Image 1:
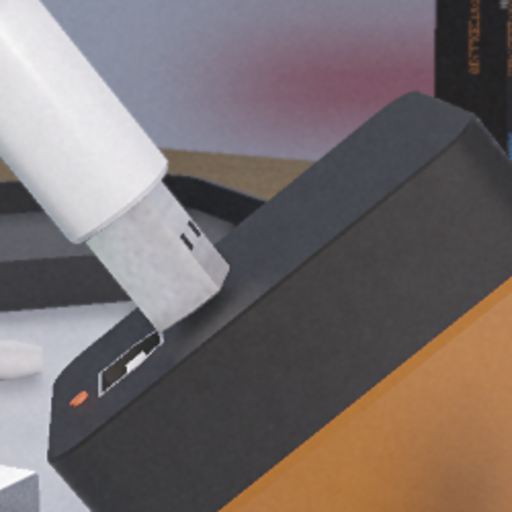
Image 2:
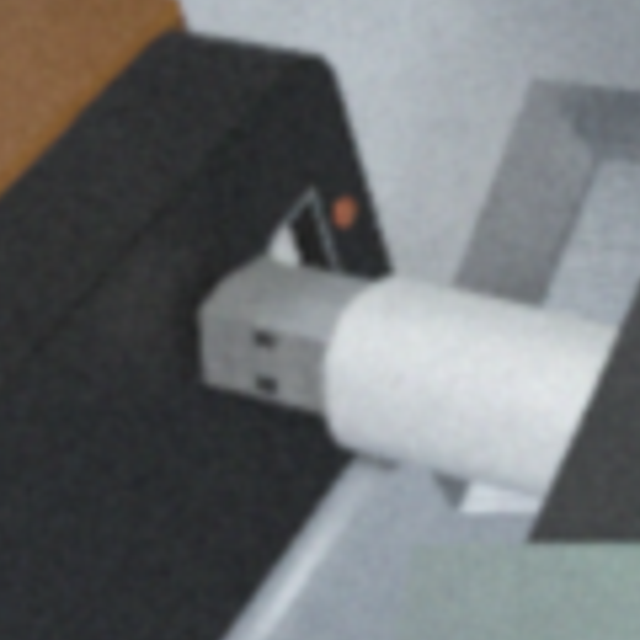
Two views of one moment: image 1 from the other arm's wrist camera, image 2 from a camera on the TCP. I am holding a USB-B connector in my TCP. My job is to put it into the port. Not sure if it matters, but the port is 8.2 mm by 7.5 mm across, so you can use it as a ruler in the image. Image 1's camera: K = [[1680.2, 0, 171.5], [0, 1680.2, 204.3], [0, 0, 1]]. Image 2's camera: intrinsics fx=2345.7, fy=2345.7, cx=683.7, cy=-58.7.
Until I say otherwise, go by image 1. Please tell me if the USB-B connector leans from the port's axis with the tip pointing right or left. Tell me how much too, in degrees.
1 degree left
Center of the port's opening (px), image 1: (130, 359)
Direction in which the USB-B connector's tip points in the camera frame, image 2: [-0.89, -0.13, 0.44]
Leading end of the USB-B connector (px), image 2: (231, 325)
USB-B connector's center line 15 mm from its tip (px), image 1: (102, 181)
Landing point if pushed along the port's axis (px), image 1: (204, 307)
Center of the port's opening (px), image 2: (297, 267)
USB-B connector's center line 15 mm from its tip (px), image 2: (404, 368)
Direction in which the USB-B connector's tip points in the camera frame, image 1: [0.62, 0.77, 0.15]
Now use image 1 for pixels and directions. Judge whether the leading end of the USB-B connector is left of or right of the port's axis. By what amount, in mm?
9.0 mm right
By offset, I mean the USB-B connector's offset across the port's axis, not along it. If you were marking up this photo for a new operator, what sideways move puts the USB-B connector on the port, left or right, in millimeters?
Left, 9.0 mm
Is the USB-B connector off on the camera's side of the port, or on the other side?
the camera's side
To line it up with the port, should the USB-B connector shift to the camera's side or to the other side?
the other side
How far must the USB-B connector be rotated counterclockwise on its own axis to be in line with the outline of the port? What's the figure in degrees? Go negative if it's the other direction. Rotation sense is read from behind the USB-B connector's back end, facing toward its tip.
19
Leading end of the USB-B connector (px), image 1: (198, 299)
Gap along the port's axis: 1.1 mm
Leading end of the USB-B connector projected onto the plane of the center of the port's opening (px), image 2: (219, 322)
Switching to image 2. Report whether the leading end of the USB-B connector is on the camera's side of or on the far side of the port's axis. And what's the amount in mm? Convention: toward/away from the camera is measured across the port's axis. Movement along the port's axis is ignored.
8.3 mm to the camera's side
